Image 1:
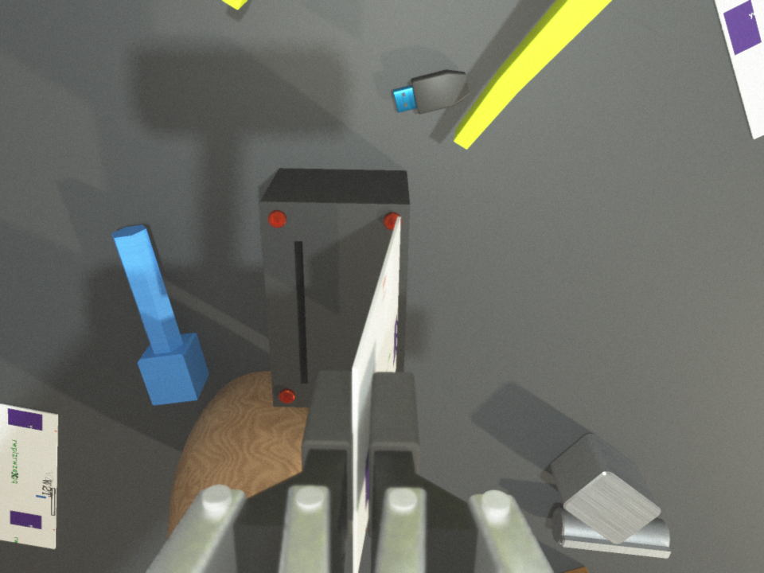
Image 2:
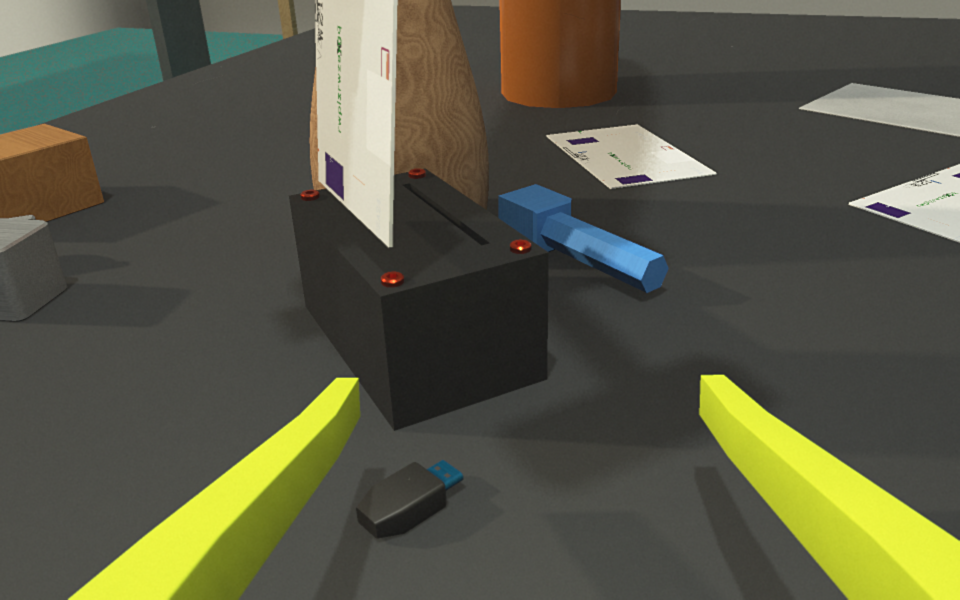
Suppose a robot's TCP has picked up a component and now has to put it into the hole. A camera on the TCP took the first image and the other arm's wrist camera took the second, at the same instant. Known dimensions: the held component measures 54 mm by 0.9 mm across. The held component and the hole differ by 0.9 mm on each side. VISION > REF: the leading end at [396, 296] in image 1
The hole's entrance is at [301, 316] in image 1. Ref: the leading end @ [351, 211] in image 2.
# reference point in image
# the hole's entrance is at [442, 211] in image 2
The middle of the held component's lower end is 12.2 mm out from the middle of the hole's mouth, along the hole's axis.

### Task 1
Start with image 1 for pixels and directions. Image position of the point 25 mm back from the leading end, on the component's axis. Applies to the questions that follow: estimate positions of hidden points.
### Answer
[388, 334]

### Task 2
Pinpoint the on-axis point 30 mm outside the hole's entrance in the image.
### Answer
[289, 362]

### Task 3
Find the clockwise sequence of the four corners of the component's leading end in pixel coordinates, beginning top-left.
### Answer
[397, 220], [400, 221], [395, 364], [393, 364]

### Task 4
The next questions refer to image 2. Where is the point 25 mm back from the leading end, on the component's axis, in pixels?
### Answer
[351, 117]

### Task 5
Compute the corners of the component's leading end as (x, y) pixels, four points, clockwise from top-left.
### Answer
[320, 182], [323, 182], [390, 245], [386, 245]

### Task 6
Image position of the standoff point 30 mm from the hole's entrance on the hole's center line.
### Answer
[436, 113]

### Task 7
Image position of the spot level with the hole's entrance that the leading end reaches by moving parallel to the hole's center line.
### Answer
[356, 252]

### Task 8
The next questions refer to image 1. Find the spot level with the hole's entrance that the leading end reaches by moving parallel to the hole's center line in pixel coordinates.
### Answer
[396, 280]

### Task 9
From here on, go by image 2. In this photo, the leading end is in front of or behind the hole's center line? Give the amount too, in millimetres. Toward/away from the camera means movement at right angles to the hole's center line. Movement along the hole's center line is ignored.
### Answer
25 mm in front

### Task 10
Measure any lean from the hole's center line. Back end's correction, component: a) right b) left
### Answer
b

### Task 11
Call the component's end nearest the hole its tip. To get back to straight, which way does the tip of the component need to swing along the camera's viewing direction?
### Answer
Away from the camera

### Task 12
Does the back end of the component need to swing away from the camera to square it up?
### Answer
No

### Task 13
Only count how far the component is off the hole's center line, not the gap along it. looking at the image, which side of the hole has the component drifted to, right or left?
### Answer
left

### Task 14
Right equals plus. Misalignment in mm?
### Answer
-25 mm

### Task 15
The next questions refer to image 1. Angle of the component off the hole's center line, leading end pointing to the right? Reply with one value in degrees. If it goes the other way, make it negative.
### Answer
6
